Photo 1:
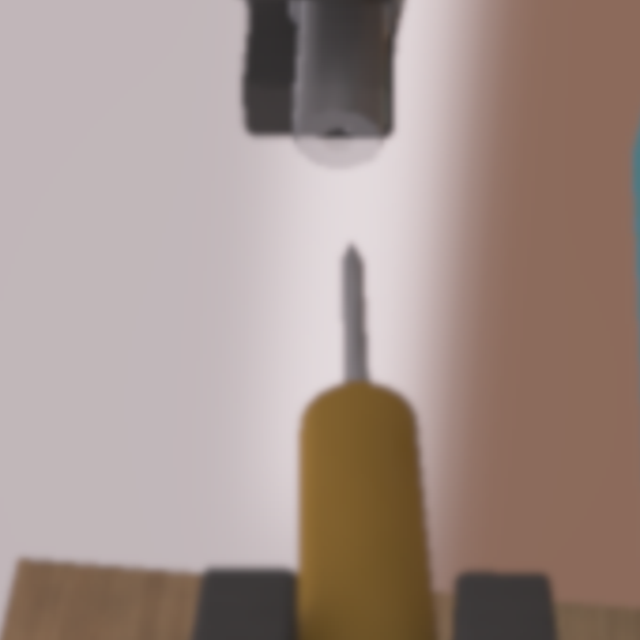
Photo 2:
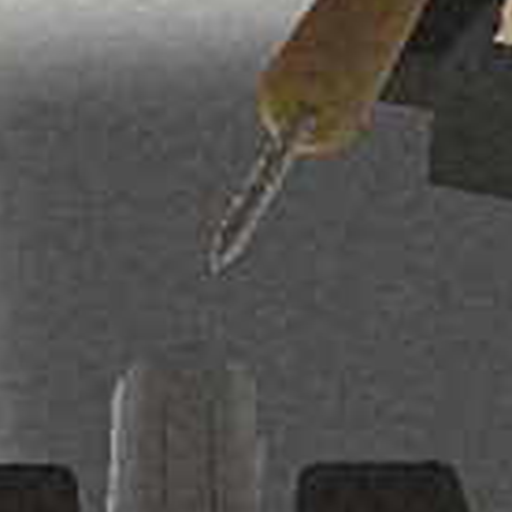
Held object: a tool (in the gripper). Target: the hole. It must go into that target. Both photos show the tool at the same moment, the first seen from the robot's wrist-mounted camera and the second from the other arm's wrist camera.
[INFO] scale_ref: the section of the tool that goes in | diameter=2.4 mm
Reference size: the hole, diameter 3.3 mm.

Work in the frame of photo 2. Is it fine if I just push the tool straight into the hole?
Not yet. Tilt the tool's rear end 19.0 deg left and 2.4 deg away from the camera, pivoting on its tip. Move the tool 2 mm left and 2 mm away from the camera. Then guide it straight in.
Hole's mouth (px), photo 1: (338, 140)
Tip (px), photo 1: (351, 242)
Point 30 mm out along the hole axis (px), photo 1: (328, 368)
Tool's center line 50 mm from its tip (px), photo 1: (365, 597)
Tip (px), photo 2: (213, 266)
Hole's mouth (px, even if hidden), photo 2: (186, 404)
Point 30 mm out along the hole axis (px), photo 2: (182, 207)
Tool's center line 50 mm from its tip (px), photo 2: (358, 22)
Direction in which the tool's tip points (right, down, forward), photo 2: [-0.34, 0.46, -0.82]
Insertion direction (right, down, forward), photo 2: [-0.02, 0.44, -0.90]
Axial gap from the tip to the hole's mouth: 16 mm
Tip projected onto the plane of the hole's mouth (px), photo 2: (220, 381)
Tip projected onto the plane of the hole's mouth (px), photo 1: (355, 126)
